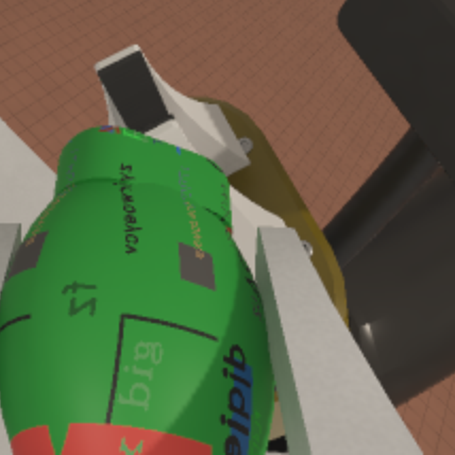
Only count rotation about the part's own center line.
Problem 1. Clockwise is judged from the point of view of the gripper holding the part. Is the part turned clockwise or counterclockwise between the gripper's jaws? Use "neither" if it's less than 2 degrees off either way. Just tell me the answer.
clockwise
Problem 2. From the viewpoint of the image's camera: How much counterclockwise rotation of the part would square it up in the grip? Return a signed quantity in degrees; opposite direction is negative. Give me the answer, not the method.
27
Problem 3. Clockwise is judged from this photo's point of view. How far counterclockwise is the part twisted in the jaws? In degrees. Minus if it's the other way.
-27
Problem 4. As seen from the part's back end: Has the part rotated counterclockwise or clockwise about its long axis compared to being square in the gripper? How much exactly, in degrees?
27 degrees clockwise
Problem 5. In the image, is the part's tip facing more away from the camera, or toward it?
away
